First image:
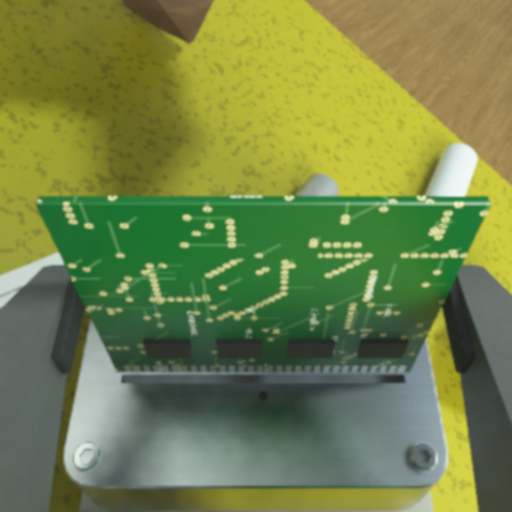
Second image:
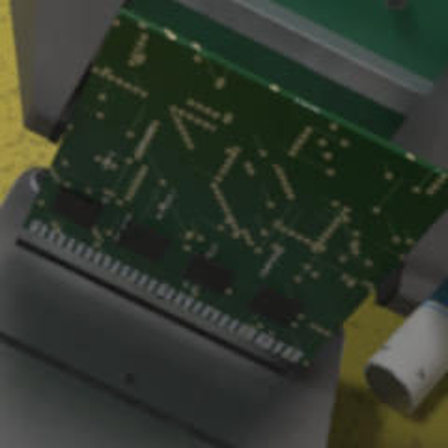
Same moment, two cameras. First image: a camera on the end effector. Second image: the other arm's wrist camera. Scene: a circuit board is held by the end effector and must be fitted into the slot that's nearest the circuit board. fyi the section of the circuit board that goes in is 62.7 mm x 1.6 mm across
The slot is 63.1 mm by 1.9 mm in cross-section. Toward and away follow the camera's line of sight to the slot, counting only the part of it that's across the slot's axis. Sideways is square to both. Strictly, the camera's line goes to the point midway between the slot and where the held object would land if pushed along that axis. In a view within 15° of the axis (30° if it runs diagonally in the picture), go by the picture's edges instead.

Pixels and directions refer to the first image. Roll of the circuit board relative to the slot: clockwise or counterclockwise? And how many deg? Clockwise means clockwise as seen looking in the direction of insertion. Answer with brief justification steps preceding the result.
Across its leading end, its midline runs from (122, 368) to (404, 368)
Matched to the slot, that would run from (122, 368) to (404, 368)
So it's rolled about 0°
Final answer: 0 degrees
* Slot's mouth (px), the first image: (263, 378)
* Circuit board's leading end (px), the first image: (263, 368)
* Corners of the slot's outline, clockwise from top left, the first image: (125, 374), (401, 374), (402, 383), (124, 383)
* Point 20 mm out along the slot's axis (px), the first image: (263, 340)
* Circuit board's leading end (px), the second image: (164, 294)
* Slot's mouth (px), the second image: (155, 309)
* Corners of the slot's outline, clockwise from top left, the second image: (21, 238), (290, 372), (289, 380), (17, 245)
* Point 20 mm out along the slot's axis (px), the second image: (190, 255)
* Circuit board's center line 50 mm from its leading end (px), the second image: (266, 139)
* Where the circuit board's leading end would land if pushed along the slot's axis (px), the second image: (155, 309)
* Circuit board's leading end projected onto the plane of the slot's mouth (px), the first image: (263, 378)

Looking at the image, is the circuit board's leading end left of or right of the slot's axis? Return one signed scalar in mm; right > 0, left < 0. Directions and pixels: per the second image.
0.0
